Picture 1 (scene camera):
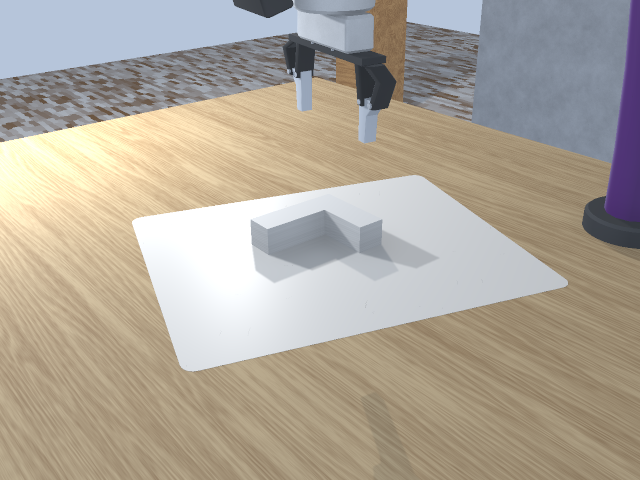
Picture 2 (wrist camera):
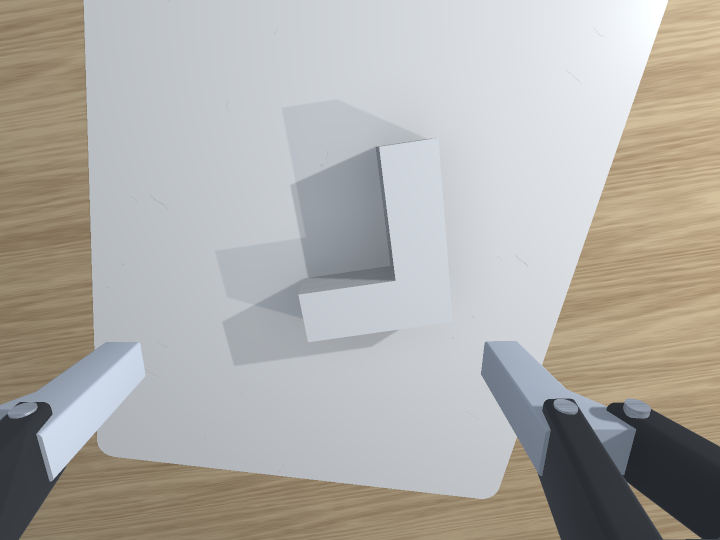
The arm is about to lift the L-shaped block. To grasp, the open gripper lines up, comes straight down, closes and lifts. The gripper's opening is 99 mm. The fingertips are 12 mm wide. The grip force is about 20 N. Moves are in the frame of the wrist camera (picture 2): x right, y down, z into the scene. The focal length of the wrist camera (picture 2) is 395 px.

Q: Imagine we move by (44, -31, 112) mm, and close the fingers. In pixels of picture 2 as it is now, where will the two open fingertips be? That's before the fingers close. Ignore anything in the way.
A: (327, 261) and (498, 262)

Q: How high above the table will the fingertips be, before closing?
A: 14 mm

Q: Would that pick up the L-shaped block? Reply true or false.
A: true
